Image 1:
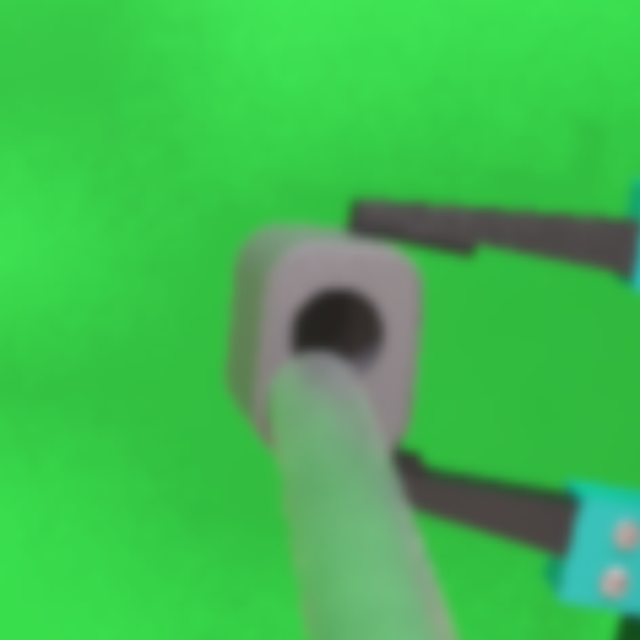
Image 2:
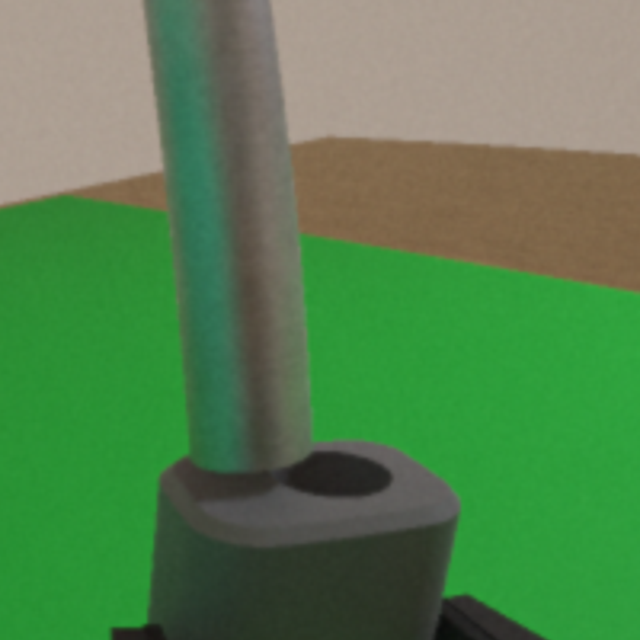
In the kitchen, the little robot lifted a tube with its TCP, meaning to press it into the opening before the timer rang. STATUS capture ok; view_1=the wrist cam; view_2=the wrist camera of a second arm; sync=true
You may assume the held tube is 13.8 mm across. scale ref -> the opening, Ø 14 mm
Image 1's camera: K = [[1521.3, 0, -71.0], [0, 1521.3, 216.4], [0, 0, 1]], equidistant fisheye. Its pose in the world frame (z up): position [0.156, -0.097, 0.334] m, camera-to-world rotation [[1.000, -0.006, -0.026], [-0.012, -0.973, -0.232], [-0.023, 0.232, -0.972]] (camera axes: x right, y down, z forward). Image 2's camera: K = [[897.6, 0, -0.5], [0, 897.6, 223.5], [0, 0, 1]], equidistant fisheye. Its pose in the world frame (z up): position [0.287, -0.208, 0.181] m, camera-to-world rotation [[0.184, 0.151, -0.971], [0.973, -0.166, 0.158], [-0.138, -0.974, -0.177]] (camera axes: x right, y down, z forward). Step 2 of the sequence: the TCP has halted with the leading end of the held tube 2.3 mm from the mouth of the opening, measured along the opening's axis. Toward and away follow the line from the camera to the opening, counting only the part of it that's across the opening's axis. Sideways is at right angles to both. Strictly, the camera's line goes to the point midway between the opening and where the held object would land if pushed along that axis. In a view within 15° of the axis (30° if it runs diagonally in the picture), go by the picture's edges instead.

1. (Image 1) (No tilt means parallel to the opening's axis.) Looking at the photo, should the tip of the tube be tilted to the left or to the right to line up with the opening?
To the left.
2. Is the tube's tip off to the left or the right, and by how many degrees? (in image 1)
The right, 6°
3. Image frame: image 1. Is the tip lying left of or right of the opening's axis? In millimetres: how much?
Left, 3.4 mm
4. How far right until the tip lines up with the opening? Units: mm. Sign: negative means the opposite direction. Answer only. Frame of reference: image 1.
3.4
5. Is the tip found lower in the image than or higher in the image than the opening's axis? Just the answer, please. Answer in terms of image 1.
Lower
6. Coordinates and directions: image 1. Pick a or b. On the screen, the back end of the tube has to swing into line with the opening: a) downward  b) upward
b
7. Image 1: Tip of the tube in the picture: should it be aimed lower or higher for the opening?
lower
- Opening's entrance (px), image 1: [337, 335]
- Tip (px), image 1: [315, 399]
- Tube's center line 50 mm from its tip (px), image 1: [352, 534]
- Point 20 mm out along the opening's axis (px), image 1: [369, 358]
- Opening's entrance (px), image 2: [331, 472]
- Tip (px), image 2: [251, 451]
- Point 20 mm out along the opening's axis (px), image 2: [349, 297]
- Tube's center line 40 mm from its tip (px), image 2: [217, 84]
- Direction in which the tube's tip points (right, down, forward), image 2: [0.11, 0.99, 0.04]
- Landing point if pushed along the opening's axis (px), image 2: [249, 470]
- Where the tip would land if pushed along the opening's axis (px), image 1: [312, 396]
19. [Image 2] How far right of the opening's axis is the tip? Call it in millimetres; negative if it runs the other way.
-9.3
